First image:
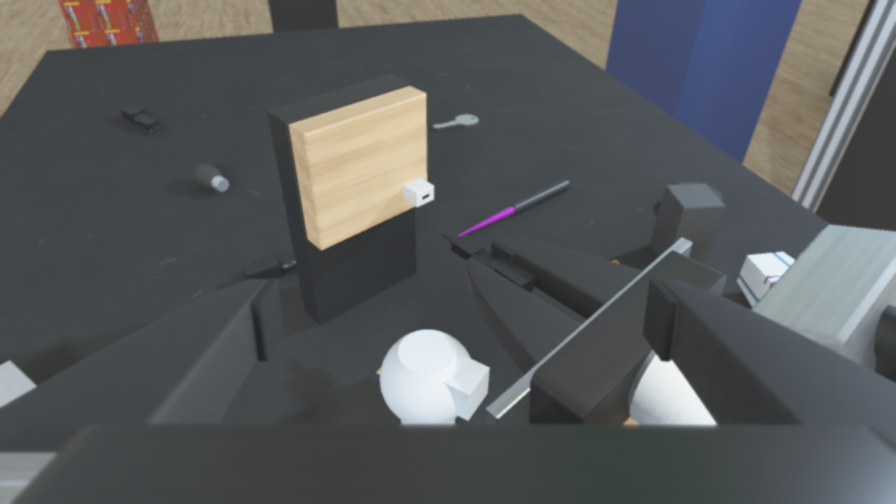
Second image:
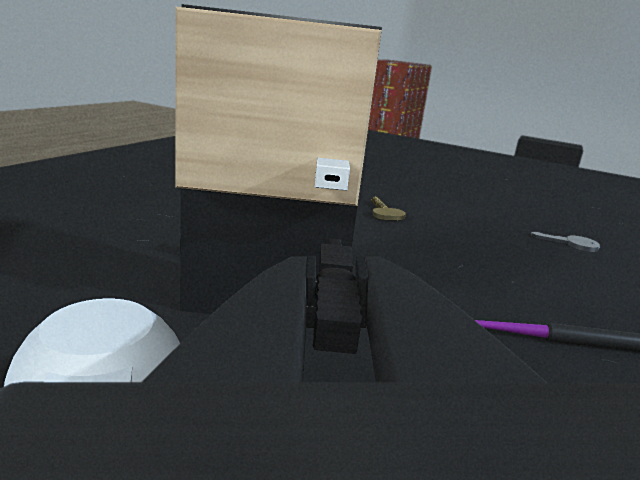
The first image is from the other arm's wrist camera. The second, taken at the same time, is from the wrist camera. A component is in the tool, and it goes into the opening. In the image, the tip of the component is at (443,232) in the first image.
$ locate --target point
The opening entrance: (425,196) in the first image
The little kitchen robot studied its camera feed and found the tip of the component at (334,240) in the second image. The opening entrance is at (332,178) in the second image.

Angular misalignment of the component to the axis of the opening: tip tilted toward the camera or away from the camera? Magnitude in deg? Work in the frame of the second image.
Away, 0.1°
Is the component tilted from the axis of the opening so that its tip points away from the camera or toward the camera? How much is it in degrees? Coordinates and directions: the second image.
Away, 0.1°
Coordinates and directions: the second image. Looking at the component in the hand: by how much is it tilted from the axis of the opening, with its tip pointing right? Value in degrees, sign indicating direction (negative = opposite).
0.6
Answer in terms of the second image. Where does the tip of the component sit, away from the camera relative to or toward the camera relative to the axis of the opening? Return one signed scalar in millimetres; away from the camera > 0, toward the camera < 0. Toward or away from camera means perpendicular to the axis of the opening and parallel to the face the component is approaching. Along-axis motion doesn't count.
19
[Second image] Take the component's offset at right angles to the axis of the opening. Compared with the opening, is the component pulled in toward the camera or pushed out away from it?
Pushed out
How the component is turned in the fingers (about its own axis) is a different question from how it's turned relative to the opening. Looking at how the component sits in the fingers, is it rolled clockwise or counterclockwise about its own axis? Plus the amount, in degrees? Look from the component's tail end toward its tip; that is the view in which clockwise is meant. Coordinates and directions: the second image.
Clockwise, 5.9°
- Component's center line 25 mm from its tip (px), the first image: (477,254)
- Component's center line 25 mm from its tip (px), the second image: (335,272)
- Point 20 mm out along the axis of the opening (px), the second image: (333,195)
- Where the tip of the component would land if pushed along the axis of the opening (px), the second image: (334,228)
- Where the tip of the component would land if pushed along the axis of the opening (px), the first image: (430,223)
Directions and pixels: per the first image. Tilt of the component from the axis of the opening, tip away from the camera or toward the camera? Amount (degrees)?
Away, 0.5°
